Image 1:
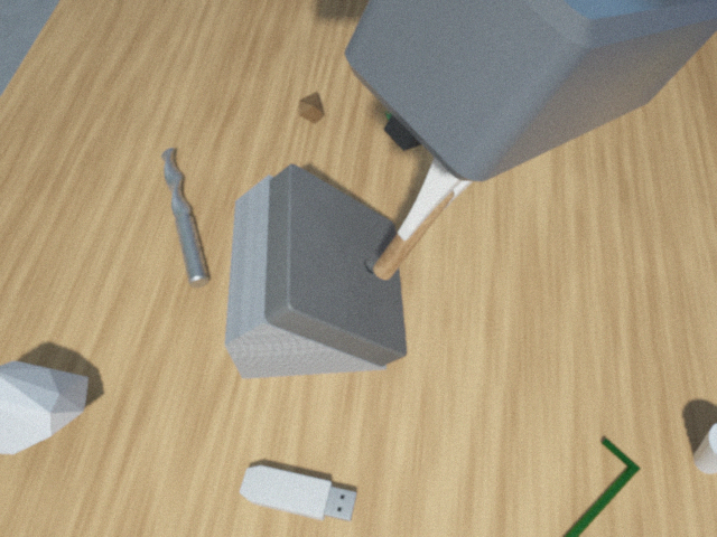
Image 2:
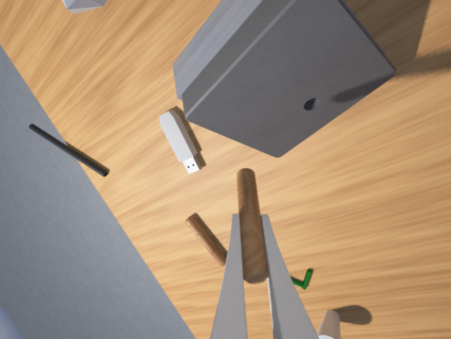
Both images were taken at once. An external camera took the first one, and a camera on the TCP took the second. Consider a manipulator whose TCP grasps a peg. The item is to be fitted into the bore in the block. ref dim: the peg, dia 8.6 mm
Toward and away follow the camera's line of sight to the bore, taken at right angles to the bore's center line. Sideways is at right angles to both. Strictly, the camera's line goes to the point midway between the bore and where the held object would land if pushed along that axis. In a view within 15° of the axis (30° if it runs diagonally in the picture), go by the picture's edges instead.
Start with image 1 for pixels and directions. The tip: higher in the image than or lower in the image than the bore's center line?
Lower

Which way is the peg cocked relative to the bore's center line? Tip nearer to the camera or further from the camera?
Further

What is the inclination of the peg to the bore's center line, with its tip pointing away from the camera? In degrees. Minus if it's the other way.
10.7

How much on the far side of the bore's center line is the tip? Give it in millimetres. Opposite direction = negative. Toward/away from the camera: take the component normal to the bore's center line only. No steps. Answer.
-43.0

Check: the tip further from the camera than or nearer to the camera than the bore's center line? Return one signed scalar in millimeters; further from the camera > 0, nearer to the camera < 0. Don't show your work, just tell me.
-43.0

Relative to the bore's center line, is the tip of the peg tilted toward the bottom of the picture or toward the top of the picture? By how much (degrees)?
17.6 deg down

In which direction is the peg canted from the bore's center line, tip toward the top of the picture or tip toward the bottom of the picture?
Down
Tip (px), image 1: (381, 273)
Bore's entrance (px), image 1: (370, 265)
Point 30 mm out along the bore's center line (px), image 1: (415, 239)
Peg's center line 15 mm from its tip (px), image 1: (397, 250)
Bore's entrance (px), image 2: (311, 104)
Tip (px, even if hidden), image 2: (245, 173)
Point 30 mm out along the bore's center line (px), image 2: (334, 149)
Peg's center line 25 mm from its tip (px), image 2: (249, 214)
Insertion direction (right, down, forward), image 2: [-0.19, -0.82, 0.54]
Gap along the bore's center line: 32.2 mm
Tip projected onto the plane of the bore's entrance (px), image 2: (231, 122)
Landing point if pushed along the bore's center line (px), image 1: (328, 302)

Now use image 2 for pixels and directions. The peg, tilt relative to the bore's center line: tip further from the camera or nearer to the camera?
Further

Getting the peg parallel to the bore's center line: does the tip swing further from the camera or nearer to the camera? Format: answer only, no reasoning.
Nearer
